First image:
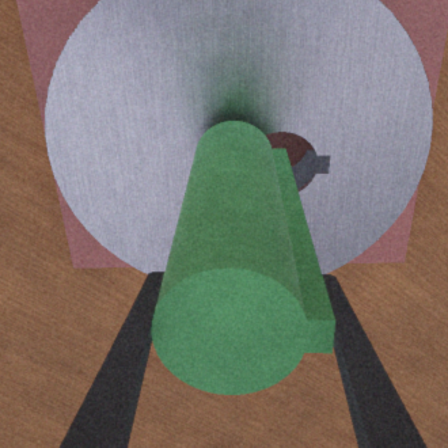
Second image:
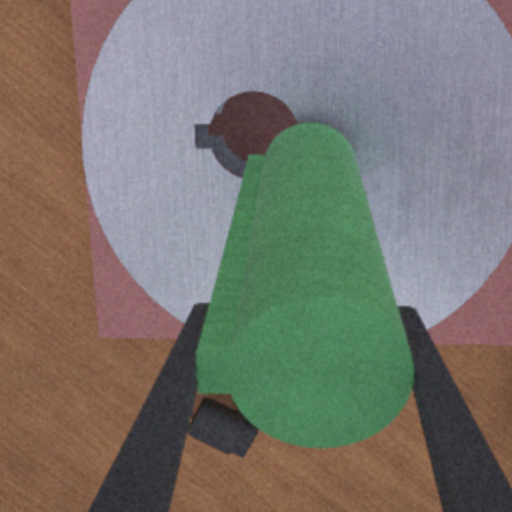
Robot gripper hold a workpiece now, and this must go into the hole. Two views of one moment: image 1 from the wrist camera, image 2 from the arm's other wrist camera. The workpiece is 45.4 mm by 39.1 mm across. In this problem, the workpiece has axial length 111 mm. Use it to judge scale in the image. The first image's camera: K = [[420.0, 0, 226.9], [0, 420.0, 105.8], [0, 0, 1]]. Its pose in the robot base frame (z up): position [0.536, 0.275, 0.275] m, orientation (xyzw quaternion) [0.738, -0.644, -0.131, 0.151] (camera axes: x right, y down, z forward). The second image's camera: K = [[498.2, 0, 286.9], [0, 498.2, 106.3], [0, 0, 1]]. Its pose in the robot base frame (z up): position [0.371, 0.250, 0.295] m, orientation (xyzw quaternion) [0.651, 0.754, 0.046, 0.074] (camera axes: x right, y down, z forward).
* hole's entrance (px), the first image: (280, 165)
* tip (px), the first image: (233, 157)
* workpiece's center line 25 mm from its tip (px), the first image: (233, 179)
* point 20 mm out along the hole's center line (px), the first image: (285, 186)
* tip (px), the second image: (310, 166)
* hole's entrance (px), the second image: (253, 136)
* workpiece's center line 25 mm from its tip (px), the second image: (311, 193)
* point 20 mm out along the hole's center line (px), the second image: (248, 147)
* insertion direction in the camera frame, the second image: [0.05, -0.17, 0.98]
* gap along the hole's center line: 9.7 mm
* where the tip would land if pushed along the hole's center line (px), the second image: (310, 160)
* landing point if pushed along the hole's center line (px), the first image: (233, 148)
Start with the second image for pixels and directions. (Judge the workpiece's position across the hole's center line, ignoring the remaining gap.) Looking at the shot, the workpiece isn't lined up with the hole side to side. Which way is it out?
Right
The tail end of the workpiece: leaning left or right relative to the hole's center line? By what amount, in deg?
1.5 degrees right
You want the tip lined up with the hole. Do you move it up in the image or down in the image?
up
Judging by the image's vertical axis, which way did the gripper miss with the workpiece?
Down
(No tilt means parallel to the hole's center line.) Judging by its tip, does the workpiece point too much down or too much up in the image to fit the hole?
up
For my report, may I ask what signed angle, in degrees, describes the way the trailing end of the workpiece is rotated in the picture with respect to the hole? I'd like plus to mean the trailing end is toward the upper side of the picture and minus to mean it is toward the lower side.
-6.8°
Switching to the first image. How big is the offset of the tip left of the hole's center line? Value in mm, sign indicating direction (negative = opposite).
23.2
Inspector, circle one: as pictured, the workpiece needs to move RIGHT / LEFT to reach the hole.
Right
